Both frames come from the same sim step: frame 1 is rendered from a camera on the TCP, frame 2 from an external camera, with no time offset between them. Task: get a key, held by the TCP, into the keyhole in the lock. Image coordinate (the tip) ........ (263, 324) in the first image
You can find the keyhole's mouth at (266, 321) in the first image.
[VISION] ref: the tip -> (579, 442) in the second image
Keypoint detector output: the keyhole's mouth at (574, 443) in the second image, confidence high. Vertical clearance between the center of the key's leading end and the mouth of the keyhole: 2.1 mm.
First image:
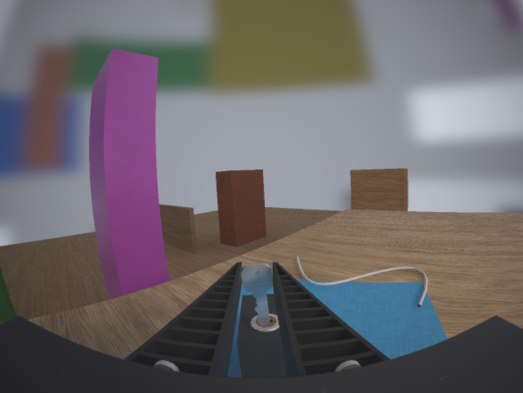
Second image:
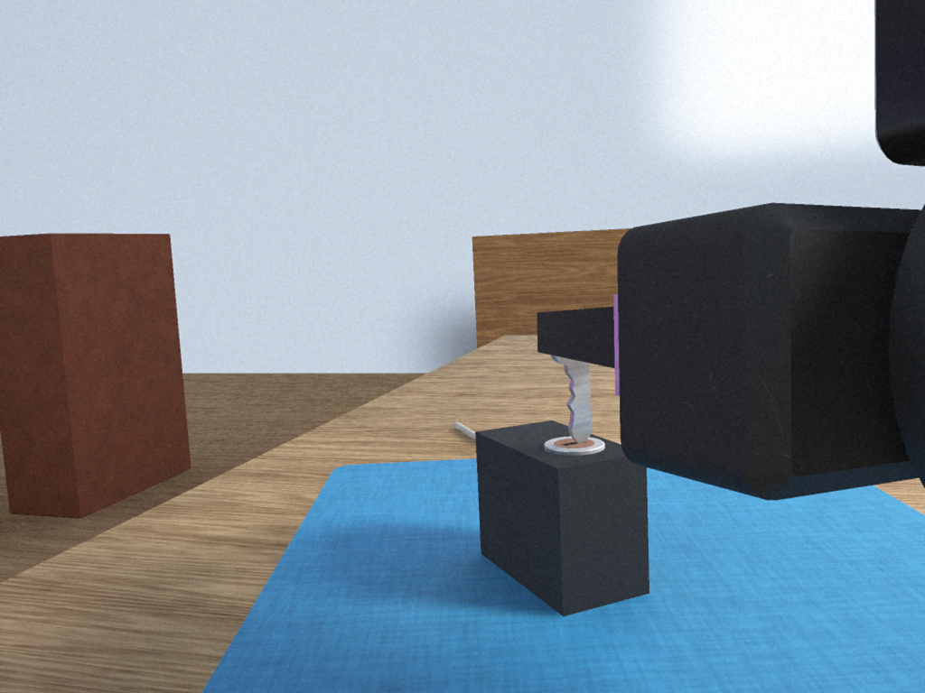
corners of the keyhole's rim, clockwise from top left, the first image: (259, 320), (272, 319), (272, 322), (259, 322)
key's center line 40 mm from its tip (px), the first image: (256, 275)
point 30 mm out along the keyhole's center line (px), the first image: (264, 285)
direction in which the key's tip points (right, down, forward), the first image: [0.11, 0.98, 0.13]
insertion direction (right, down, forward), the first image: [0.06, 1.00, 0.06]
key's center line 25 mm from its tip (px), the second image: (576, 374)
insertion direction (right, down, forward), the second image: [0.05, 0.99, 0.12]
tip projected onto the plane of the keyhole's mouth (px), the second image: (580, 447)
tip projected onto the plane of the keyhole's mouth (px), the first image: (263, 327)
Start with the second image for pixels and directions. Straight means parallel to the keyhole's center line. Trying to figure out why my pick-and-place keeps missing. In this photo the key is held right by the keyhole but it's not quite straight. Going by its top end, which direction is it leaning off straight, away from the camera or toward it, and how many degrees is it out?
Toward the camera, 5.1°
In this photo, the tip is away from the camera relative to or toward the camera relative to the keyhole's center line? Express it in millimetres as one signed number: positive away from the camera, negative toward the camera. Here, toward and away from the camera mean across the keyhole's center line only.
-6.9
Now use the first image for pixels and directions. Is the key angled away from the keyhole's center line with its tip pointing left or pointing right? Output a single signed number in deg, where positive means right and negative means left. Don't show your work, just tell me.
3.4
